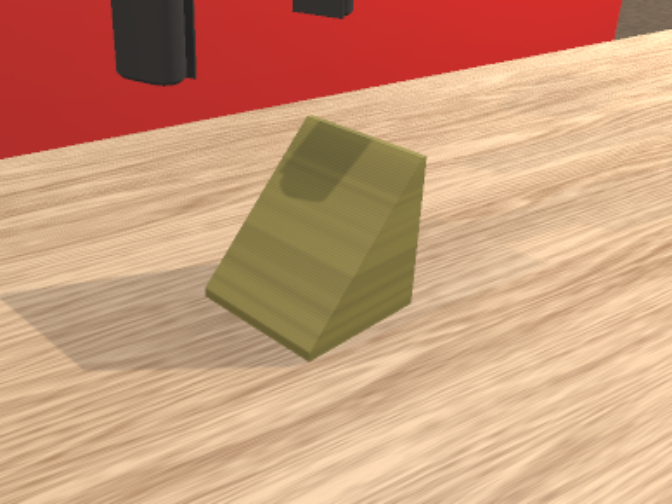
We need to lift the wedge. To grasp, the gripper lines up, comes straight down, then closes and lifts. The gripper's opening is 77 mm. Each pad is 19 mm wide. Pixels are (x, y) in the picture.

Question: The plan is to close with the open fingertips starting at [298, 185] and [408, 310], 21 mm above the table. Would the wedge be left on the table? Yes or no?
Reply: No
